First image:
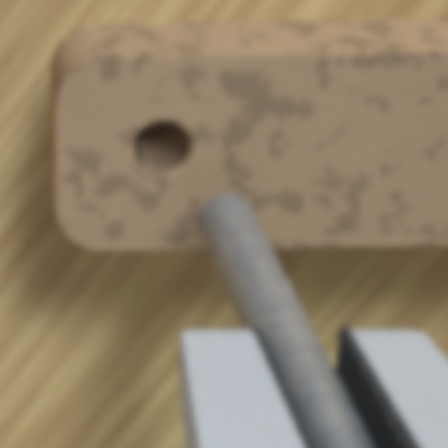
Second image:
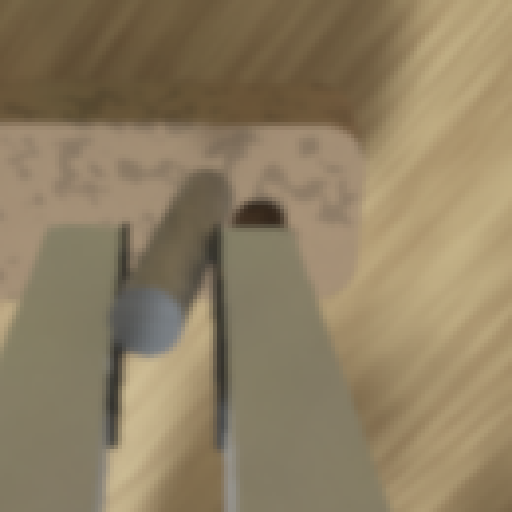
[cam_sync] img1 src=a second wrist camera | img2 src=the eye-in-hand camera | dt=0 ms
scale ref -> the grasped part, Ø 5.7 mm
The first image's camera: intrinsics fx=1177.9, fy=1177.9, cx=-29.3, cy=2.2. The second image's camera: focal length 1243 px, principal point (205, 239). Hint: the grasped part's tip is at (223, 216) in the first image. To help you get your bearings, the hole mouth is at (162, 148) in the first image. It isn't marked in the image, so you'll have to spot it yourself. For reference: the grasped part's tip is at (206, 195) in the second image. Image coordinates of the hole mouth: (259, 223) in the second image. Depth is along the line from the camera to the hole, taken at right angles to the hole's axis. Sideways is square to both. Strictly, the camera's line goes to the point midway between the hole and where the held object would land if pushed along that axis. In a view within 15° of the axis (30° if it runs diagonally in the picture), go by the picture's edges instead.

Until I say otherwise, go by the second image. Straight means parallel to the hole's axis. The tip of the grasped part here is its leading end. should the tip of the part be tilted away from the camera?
no
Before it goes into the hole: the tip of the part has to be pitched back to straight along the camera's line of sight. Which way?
Toward the lens
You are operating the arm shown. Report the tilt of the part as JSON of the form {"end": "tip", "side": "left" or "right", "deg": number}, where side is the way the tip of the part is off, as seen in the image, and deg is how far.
{"end": "tip", "side": "right", "deg": 7.2}
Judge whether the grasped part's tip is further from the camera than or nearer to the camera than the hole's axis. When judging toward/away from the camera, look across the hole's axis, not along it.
nearer
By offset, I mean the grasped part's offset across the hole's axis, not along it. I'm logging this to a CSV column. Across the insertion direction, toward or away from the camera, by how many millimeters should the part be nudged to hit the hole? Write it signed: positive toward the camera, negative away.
-6.2
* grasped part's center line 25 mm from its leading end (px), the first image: (321, 420)
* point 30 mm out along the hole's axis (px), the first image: (221, 311)
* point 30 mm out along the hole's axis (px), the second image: (276, 406)
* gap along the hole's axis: 3.9 mm
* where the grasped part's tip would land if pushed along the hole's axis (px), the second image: (206, 176)
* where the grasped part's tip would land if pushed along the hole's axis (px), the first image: (215, 197)
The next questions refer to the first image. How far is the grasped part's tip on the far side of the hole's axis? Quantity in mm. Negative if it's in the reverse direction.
7.4
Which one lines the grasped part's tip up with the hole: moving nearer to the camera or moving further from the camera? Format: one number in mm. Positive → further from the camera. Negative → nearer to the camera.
-7.4
